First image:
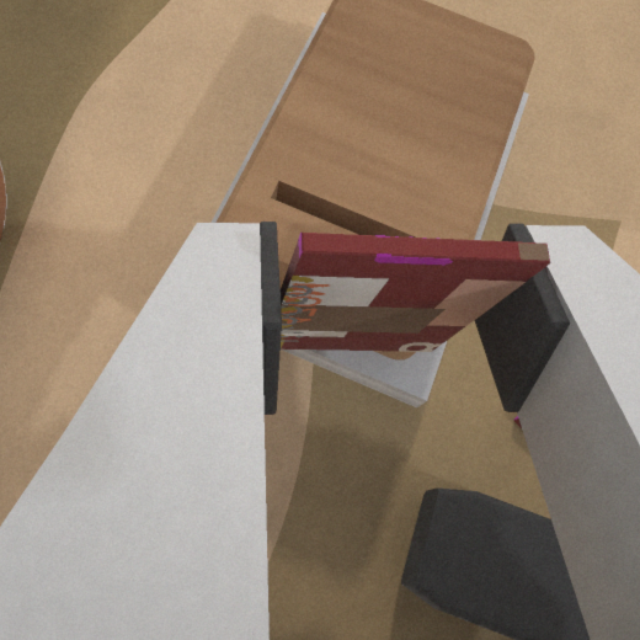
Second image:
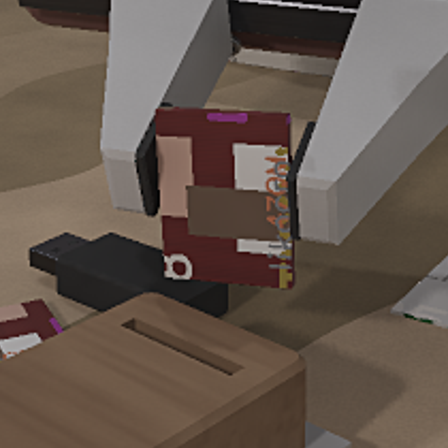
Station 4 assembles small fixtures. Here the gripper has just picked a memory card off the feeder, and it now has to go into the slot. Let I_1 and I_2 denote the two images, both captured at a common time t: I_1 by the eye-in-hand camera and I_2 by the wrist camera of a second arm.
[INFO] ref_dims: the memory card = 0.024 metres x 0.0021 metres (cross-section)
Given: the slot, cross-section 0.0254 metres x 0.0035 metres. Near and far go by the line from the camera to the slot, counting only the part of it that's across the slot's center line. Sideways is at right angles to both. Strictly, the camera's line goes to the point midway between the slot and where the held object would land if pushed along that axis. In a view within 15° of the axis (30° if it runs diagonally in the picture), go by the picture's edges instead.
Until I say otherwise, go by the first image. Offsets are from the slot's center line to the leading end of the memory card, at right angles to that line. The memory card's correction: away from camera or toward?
Away from the camera.
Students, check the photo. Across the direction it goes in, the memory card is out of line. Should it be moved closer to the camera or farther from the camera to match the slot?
Farther
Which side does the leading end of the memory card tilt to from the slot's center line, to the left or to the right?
Left
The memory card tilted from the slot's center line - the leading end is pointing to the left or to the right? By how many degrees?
3° left
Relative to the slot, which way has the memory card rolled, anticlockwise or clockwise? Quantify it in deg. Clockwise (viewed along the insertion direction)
24° anticlockwise
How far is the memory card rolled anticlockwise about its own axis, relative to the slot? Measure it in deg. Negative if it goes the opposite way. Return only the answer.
24
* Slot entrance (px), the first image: (349, 220)
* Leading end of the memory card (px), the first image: (348, 343)
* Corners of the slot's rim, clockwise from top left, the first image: (279, 180), (428, 242), (421, 260), (270, 197)
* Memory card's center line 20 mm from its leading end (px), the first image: (390, 293)
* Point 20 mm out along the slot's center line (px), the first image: (379, 143)
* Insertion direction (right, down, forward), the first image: [-0.10, 0.35, 0.93]
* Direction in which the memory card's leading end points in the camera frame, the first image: [-0.14, 0.33, 0.93]
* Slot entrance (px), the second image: (180, 345)
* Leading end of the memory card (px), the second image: (229, 281)
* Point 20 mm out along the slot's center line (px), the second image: (177, 234)
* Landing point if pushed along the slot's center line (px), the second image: (229, 292)
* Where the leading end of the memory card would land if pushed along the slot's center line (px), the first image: (345, 348)
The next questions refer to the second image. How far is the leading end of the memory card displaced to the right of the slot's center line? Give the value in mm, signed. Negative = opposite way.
8.6
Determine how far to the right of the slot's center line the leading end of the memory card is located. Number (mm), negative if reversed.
8.6
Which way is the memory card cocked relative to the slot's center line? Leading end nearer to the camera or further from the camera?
Nearer
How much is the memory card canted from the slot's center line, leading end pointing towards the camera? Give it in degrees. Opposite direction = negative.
2
